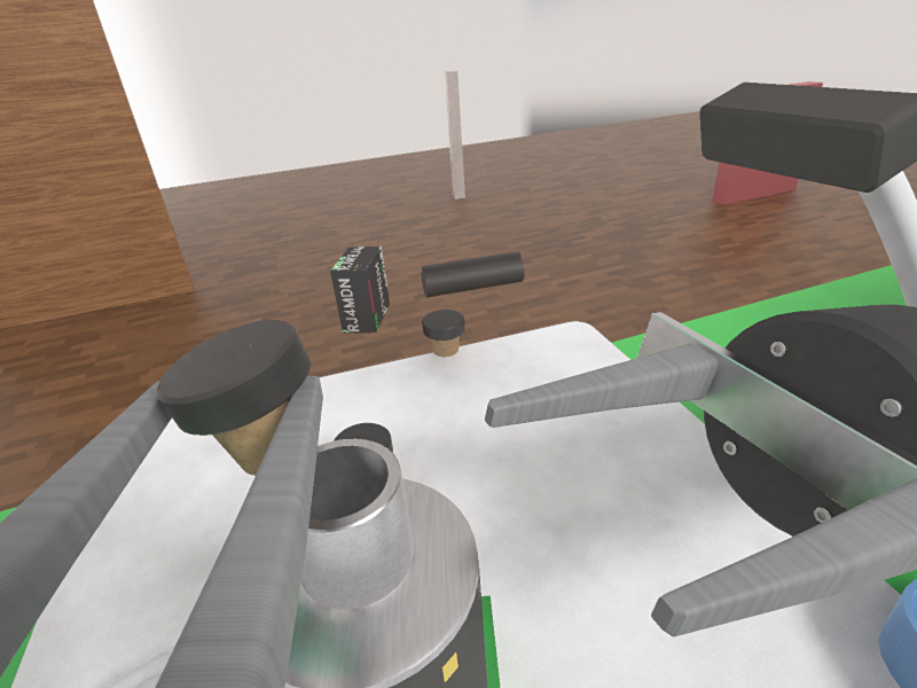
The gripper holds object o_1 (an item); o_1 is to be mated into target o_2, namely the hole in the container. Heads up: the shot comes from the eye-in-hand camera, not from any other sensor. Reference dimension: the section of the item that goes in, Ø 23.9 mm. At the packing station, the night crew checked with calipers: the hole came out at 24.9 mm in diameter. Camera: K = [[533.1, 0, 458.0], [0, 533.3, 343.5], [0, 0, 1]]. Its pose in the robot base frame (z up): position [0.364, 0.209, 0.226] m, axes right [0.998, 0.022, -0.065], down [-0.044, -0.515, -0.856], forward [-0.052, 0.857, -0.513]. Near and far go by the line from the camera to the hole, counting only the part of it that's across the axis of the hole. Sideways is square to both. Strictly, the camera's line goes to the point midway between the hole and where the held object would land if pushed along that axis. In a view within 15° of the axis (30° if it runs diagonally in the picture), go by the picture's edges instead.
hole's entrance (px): (338, 479)
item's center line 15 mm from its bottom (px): (253, 401)
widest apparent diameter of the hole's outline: 105 px
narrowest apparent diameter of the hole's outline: 69 px
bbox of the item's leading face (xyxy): [241, 419, 318, 475]
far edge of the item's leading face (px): (276, 425)
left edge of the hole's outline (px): (287, 497)
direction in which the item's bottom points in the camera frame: [0.28, 0.83, 0.49]
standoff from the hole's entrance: 0.0034 m
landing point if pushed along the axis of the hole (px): (283, 455)
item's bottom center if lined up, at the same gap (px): (335, 469)
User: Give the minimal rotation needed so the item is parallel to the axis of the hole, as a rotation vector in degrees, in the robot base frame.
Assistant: [0, 12, 0]
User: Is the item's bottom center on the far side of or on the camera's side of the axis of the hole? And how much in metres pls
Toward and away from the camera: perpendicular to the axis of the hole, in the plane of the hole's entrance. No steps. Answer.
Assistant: 0.0156 m to the far side
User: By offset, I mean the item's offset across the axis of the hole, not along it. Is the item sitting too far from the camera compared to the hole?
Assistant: Yes
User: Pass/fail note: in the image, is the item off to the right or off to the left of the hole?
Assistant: Off to the left
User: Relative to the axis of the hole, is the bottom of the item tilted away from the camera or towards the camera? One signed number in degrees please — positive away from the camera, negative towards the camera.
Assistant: -5
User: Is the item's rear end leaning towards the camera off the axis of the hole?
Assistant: no
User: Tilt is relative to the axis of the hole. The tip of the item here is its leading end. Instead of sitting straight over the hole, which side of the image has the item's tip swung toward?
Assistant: Right
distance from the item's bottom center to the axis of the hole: 0.0192 m
